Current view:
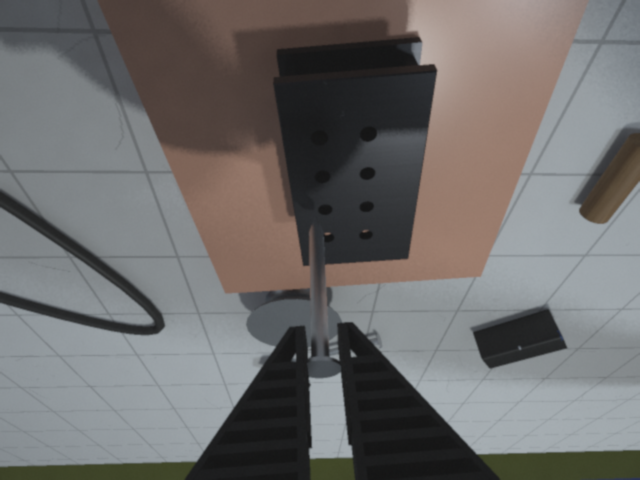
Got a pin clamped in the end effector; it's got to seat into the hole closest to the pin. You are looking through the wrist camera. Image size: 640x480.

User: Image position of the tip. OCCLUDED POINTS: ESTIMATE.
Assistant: [315, 217]
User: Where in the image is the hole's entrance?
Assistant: [325, 209]
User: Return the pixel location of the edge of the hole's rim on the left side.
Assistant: [317, 210]
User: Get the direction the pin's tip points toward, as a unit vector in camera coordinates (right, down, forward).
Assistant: [-0.03, -0.74, 0.68]
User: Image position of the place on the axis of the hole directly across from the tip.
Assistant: [325, 215]
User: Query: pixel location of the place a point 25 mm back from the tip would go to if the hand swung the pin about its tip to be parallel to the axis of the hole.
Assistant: [317, 277]
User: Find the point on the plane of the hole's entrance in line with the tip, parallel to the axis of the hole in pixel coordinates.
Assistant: [315, 211]
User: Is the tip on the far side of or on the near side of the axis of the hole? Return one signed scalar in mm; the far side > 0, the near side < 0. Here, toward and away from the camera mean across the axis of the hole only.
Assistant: 0.7
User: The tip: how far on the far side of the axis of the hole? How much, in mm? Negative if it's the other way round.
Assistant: 0.7
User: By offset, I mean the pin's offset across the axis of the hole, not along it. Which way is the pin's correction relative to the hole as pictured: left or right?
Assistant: Right
